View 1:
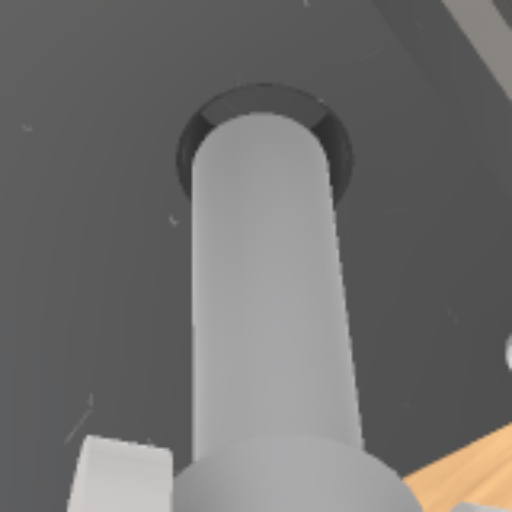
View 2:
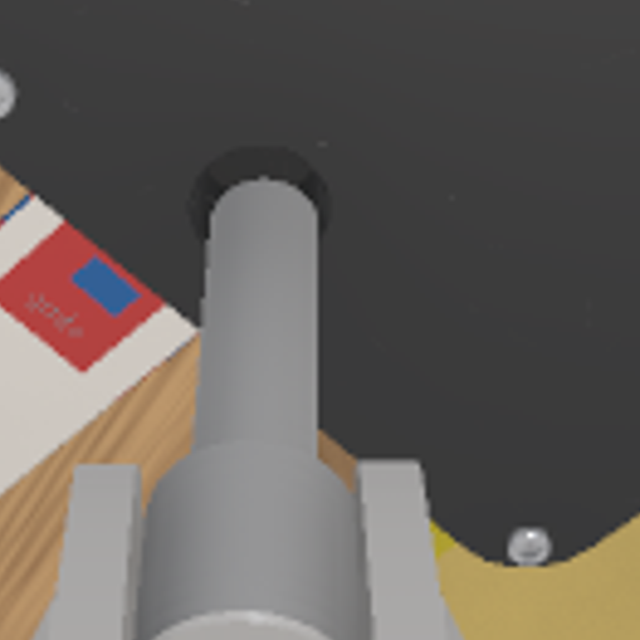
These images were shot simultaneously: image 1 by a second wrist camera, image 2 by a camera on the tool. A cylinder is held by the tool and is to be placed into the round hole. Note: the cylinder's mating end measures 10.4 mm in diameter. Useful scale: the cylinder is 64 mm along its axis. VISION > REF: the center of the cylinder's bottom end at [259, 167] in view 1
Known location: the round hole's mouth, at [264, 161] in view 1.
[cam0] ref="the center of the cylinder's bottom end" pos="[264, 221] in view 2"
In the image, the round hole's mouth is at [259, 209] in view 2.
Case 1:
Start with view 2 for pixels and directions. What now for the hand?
It's lined up and straight, so guide it straight in.
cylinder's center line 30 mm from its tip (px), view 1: [275, 403]
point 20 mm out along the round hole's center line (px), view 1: [265, 312]
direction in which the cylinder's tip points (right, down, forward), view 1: [-0.03, -0.38, 0.93]
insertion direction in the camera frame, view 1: [0.00, -0.40, 0.92]
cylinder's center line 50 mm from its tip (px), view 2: [249, 571]
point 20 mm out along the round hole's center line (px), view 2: [259, 322]
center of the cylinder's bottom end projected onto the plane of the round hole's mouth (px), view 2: [264, 212]
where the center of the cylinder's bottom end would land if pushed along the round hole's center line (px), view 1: [259, 156]

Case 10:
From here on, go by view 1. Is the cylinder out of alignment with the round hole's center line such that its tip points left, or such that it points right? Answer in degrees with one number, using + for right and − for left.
-2

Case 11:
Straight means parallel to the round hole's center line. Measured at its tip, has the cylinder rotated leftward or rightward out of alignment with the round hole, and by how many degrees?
Leftward, 2°
